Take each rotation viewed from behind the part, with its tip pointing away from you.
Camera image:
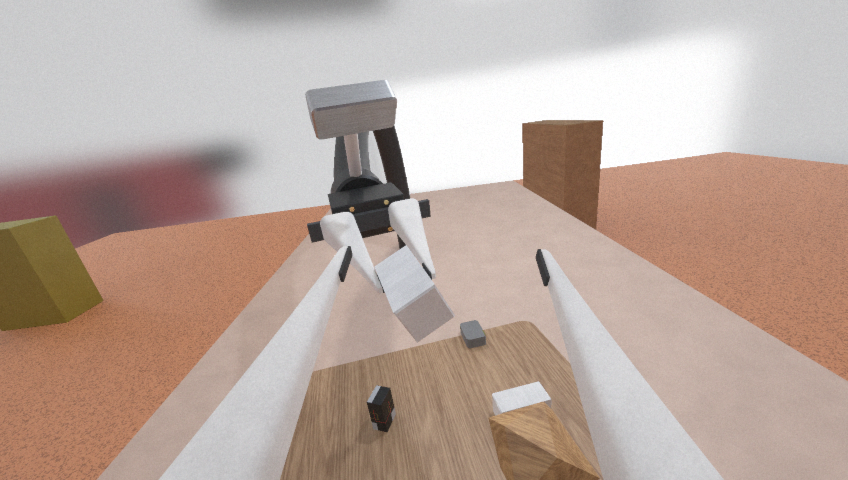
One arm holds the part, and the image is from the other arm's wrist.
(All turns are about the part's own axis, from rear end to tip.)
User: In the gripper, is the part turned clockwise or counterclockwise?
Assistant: clockwise
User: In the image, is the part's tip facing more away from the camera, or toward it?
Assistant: toward
